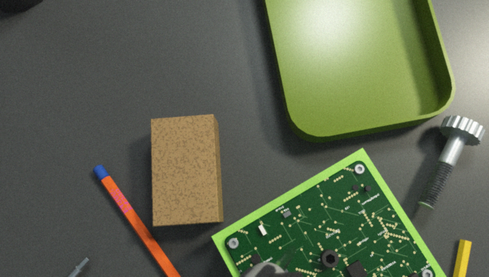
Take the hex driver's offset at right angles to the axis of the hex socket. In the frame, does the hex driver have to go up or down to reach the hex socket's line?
It has to go down in the frame.
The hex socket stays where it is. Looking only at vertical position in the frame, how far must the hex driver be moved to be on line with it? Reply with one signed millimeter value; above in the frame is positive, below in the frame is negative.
-6 mm
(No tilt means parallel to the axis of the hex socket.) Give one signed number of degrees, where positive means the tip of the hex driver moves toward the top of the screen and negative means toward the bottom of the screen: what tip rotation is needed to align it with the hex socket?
-5
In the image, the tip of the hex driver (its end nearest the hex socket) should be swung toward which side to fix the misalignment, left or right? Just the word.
left
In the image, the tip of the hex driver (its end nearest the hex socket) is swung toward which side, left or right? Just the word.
right
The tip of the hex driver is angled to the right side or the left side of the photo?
It is angled to the right side.
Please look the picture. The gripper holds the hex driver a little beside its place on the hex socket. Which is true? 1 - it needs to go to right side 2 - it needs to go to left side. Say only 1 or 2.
1
